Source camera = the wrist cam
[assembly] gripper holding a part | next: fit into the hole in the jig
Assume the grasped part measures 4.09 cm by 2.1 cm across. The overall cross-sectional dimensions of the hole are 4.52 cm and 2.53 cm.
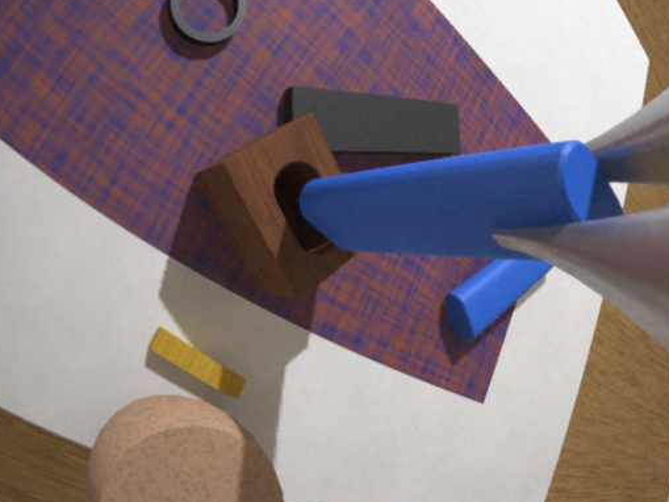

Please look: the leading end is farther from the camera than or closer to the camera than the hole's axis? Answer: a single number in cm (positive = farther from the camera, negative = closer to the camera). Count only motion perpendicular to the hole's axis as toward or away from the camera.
0.92

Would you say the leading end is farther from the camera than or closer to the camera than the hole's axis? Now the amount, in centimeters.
farther, 0.92 cm

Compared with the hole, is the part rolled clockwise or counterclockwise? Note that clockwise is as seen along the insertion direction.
counterclockwise

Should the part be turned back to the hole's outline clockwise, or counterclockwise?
clockwise

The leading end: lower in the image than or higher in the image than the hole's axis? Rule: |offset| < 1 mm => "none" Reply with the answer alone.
lower

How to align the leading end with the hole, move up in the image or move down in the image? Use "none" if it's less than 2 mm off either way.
up
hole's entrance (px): [308, 208]
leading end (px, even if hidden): [332, 215]
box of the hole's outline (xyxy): [274, 162, 340, 253]
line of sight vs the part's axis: 31 deg
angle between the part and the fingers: 0 deg
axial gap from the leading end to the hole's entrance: 0.67 cm
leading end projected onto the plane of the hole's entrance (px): [325, 215]
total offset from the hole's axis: 1.00 cm
